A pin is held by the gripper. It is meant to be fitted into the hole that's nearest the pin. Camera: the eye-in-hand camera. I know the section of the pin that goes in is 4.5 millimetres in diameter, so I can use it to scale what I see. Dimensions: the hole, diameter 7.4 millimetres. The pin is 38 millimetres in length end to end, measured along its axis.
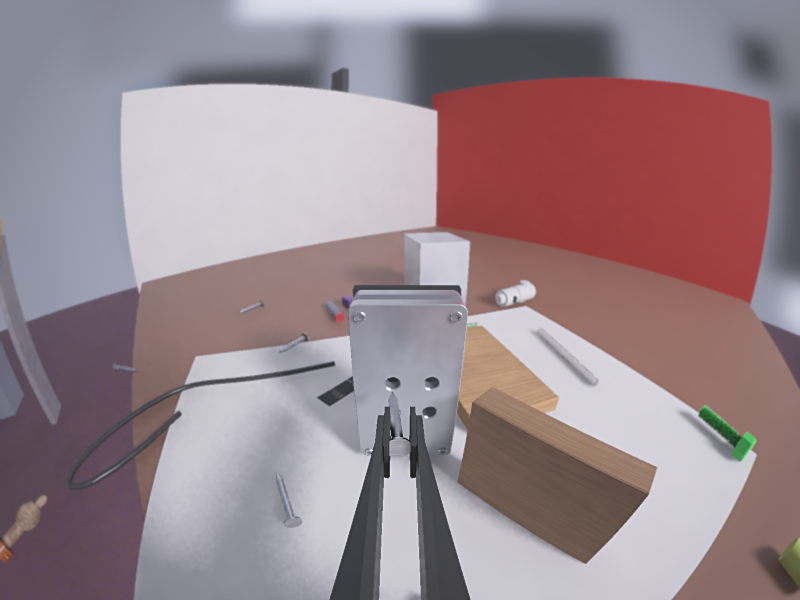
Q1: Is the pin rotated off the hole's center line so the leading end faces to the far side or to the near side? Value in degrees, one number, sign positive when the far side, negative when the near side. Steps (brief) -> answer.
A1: Leading end at [392, 392]
30 mm back along its center line: [397, 434]
If it were straight, that would be at [390, 439]
The difference has a component of 4.5 px to the near side
At about 1.77 px/mm, that's 4.5 / 1.77 = 2.5 mm
Its tail end leans asin(2.5 / 30) = 5° that way, so its leading end points to the far side
=> 5
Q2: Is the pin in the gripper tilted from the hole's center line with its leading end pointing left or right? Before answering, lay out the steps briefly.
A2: Leading end at [392, 392]
30 mm back along its center line: [397, 434]
If it were straight, that would be at [390, 439]
The difference has a component of 6.2 px right
At about 2.62 px/mm, that's 6.2 / 2.62 = 2.4 mm
Its tail end leans asin(2.4 / 30) = 5° that way, so its leading end points left
=> left
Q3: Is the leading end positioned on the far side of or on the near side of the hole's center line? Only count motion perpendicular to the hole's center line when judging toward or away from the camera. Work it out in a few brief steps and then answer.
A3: Leading end at [392, 392], hole at [392, 383]
Gap along the axis ≈ 11.0 mm
Pushed straight in, it lands at [392, 378]
Its miss has a component of 5.4 px to the near side
Scale that way ≈ 1.63 px/mm
Offset = 5.4 / 1.63 = 3.3 mm
=> near side
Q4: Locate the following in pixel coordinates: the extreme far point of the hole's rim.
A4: [392, 389]
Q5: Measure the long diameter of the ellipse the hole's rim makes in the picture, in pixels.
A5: 15
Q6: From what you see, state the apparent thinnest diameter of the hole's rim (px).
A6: 12
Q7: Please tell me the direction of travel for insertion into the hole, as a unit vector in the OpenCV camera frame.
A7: [0.00, -0.36, 0.93]
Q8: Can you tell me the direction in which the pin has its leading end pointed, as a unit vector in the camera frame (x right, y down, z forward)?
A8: [-0.08, -0.28, 0.96]
